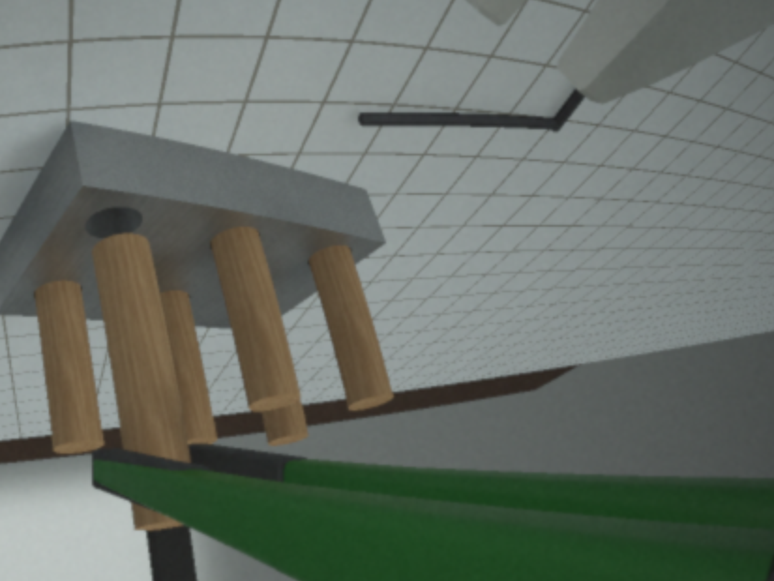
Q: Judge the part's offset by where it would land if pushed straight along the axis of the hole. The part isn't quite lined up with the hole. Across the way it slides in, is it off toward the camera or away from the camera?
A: toward
